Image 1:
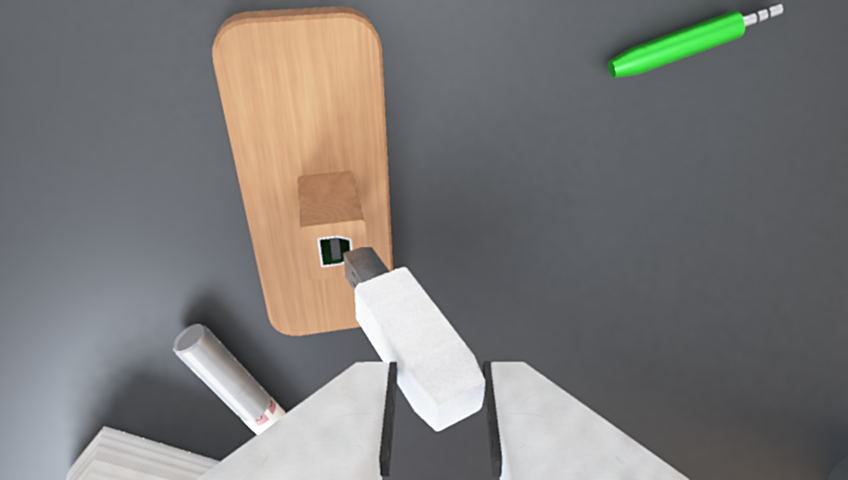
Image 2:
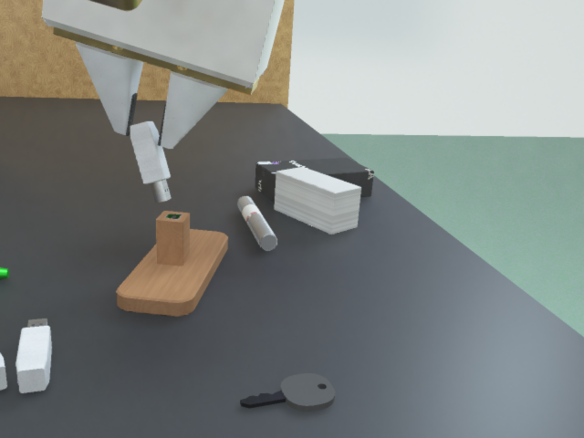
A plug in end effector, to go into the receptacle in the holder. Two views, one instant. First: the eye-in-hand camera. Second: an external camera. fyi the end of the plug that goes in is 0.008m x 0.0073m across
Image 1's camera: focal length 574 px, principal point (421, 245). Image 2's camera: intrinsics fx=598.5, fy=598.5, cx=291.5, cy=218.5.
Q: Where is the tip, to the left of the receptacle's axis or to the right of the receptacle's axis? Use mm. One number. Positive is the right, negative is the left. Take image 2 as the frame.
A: -5.6
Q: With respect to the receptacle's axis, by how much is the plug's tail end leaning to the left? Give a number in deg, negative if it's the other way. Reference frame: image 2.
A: 15.0
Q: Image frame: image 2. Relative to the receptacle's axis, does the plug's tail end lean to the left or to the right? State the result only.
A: left
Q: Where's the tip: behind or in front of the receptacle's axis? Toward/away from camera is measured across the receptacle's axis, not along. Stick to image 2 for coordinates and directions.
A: in front
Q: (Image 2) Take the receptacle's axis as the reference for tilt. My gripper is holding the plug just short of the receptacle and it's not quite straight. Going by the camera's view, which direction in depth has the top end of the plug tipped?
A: Away from the camera
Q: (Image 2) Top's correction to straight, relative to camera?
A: 14.4° toward the camera.
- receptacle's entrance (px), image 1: (335, 250)
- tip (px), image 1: (357, 259)
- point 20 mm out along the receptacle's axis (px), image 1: (342, 300)
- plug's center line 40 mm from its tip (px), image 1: (446, 385)
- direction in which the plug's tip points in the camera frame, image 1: [-0.50, -0.61, 0.62]
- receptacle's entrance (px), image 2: (173, 216)
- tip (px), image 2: (163, 201)
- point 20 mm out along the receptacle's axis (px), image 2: (173, 183)
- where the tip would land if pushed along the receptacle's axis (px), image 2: (163, 217)
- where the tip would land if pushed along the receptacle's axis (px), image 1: (353, 237)
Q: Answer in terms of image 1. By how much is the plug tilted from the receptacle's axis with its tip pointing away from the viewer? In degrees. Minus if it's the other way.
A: -10.2
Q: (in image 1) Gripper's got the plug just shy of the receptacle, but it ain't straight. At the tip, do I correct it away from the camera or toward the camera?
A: Away
